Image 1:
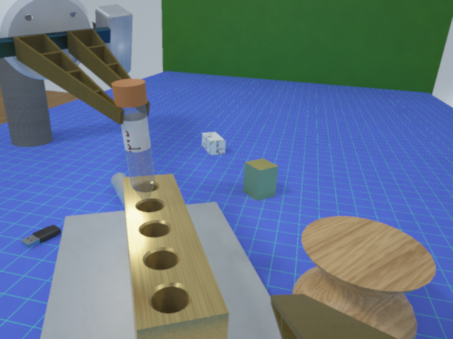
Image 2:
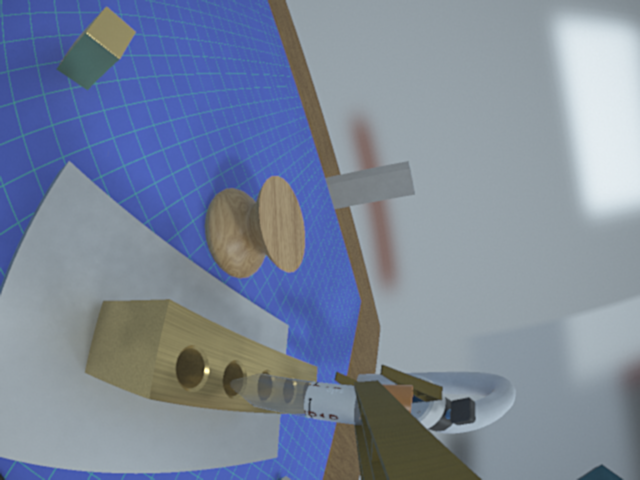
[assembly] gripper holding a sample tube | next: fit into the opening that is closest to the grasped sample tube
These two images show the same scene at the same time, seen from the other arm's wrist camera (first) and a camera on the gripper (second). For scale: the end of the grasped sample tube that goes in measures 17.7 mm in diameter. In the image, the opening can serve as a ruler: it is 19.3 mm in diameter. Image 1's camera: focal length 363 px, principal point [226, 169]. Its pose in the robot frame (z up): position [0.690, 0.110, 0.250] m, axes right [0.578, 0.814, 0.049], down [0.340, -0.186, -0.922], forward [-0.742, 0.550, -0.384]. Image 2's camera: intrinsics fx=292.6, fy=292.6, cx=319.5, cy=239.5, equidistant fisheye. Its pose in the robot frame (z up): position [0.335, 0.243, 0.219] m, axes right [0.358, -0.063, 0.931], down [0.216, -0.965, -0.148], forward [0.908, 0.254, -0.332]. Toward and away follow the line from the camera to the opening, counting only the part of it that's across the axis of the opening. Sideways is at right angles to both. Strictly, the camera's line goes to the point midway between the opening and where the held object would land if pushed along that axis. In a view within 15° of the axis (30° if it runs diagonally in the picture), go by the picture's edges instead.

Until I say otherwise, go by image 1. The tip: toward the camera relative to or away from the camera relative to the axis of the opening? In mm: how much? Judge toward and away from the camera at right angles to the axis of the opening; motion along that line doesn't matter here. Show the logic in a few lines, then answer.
Image 1: tip at [145, 200], opening at [150, 205]
Image 2: tip at [232, 384], opening at [235, 379]
Let g be the gap along the axis, d the offset away from image 1's camera, and s the offset to the right in image 1
s ≈ -3.2 mm
In image 1 it looks 3.7 mm out along the axis: 0.88 g + 0.47 d = 3.7
In image 2 it looks -1.3 mm out along the axis: 0.8 g - 0.6 d + 0.09 s = -1.3
Solving: g = 1.9 mm, d = 4.3 mm
Answer: 4.3 mm away
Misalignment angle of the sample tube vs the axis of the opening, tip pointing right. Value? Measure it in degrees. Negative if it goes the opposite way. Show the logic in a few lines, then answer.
Tip at [145, 200]
50 mm back along its center line: [136, 139]
If it were straight, that would be at [143, 137]
The difference has a component of 6.3 px left
At about 1.47 px/mm, that's 6.3 / 1.47 = 4.3 mm
Its tail end leans asin(4.3 / 50) = 5° that way, so its tip points right
Answer: 5
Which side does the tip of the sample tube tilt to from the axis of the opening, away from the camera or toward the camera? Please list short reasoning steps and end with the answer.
If it were straight, the sample tube would be seen about 63° from end-on
It's seen about 59° from end-on
Its tail end leans 63 - 59 = 4° toward the camera, so its tip points away from the camera
Answer: Away
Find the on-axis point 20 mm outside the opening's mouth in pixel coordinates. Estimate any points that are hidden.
[149, 180]
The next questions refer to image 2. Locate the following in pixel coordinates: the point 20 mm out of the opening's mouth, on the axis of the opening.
[266, 382]
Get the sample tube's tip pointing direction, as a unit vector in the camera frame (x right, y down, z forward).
[-0.94, 0.04, 0.33]
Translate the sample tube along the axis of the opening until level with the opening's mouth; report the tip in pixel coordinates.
[230, 383]
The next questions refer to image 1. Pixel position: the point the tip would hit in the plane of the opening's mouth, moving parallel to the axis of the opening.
[145, 202]
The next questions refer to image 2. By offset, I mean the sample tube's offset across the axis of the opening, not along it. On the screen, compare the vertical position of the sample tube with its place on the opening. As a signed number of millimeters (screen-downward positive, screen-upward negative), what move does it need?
-2.6 mm
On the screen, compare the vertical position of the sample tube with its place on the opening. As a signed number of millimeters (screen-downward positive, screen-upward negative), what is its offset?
+2.6 mm
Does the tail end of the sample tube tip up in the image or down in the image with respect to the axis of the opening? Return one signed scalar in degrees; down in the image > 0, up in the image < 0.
5
